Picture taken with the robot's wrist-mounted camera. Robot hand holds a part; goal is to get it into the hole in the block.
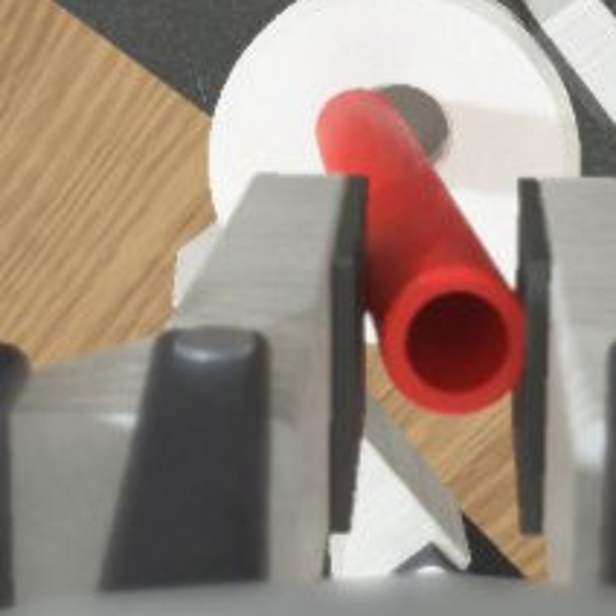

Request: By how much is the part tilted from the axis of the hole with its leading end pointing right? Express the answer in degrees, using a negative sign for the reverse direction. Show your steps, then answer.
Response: Leading end at x=358, y=131
50 mm back along its center line: x=391, y=201
If it were straight, that would be at x=335, y=201
The difference has a component of 55.3 px right
At about 10.04 px/mm, that's 55.3 / 10.04 = 5.5 mm
Its back end leans asin(5.5 / 50) = 6° that way, so its leading end points left
So: -6
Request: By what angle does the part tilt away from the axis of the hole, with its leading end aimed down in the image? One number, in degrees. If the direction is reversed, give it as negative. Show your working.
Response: Leading end at x=358, y=131
50 mm back along its center line: x=391, y=201
If it were straight, that would be at x=335, y=201
The difference has a component of 1.4 px down in the image
At about 9.91 px/mm, that's 1.4 / 9.91 = 0.1 mm
Its back end leans asin(0.1 / 50) = 0° that way
So: 0
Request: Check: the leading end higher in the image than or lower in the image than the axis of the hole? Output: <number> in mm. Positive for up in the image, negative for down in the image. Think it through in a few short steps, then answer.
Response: Leading end at x=358, y=131, hole at x=400, y=132
Gap along the axis ≈ 0.8 mm
Pushed straight in, it lands at x=358, y=130
Its miss has a component of 2.5 px up in the image
Scale that way ≈ 7.94 px/mm
Offset = 2.5 / 7.94 = 0.3 mm
So: 0.3
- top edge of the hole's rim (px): x=399, y=84
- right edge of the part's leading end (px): x=402, y=130
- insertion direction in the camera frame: [-0.03, -0.09, 1.00]
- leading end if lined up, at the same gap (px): x=399, y=133
